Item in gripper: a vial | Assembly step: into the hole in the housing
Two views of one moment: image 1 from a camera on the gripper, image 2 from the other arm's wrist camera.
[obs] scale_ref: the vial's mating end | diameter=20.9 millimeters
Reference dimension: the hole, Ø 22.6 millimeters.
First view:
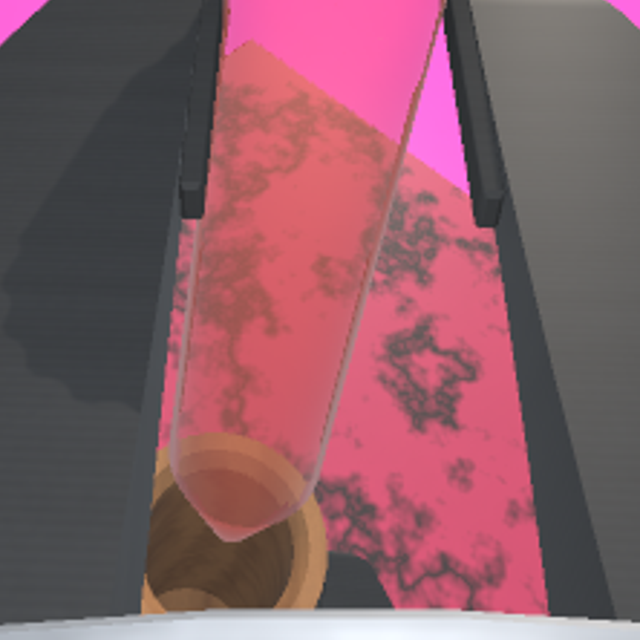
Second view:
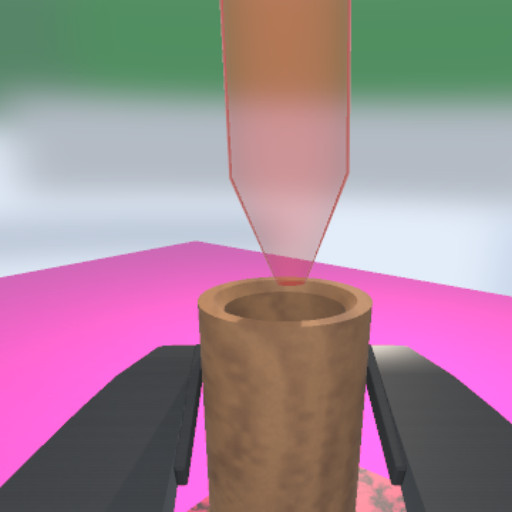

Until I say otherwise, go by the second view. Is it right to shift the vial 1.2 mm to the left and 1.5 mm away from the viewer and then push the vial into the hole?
Not yet. That move goes the wrong way. Tilt the vial's rear end 2° to the right and 6° toward the viewer, pivoting on its leading end. Move the vial 1.2 mm to the left and 1.5 mm toward the viewer. Then slide it straight in.
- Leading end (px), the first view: [231, 524]
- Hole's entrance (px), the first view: [220, 540]
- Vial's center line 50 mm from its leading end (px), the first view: [275, 298]
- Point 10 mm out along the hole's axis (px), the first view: [228, 510]
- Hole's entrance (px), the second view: [284, 297]
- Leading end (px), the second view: [291, 283]
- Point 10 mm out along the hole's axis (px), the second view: [285, 243]
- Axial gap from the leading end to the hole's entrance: 2.3 mm
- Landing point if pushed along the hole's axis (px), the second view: [290, 295]
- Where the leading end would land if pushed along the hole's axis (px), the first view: [229, 531]
